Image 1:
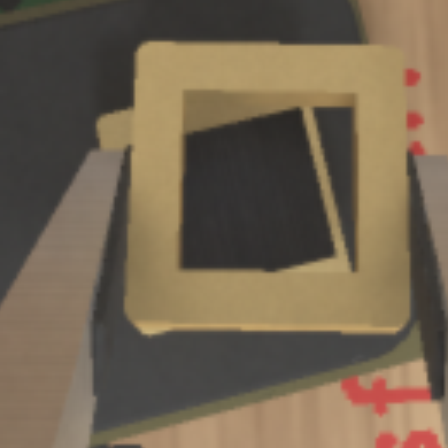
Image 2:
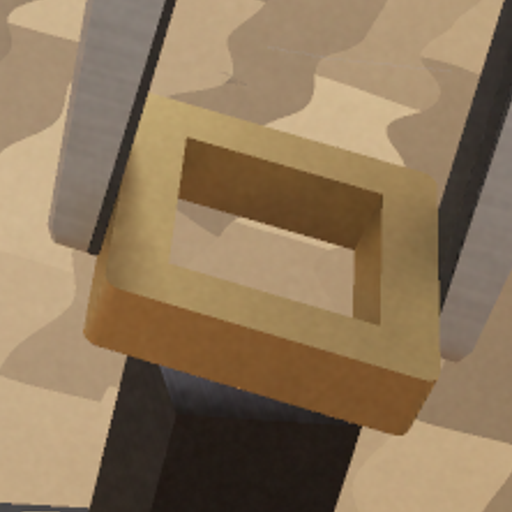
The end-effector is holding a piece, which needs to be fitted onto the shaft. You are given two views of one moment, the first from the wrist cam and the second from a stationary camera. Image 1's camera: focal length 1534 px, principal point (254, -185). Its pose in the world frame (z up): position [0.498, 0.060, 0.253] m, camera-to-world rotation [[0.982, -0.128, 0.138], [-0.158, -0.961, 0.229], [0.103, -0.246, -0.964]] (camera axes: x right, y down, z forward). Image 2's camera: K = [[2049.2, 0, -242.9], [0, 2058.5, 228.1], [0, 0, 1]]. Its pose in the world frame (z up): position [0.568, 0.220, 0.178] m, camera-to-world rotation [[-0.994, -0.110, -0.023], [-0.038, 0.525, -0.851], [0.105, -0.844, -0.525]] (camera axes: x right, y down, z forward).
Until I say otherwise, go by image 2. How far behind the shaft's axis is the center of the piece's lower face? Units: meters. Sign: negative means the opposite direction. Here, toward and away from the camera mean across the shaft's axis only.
-0.0010
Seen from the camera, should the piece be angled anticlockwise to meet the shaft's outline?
Yes
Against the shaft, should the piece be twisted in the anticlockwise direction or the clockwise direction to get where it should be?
anticlockwise
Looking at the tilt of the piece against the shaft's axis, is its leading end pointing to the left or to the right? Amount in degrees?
left, 7.0 degrees
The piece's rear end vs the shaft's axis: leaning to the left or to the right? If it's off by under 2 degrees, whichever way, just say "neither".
right
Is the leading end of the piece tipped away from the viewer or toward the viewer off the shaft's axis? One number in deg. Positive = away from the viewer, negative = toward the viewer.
7.9
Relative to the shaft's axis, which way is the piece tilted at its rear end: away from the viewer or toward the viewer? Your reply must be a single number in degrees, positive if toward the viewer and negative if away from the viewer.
7.9
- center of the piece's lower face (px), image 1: (268, 190)
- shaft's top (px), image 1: (246, 198)
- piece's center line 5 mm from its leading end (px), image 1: (268, 182)
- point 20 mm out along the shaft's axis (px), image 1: (265, 197)
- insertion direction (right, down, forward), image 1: [-0.10, 0.25, 0.96]
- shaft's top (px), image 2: (246, 364)
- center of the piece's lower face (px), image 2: (253, 284)
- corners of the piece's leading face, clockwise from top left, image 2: (116, 146), (408, 232), (408, 442), (80, 343)
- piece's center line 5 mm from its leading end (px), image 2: (270, 245)
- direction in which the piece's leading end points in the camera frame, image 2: [-0.17, 0.73, 0.66]
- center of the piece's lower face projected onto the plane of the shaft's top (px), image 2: (230, 365)
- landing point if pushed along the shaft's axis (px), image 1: (259, 191)
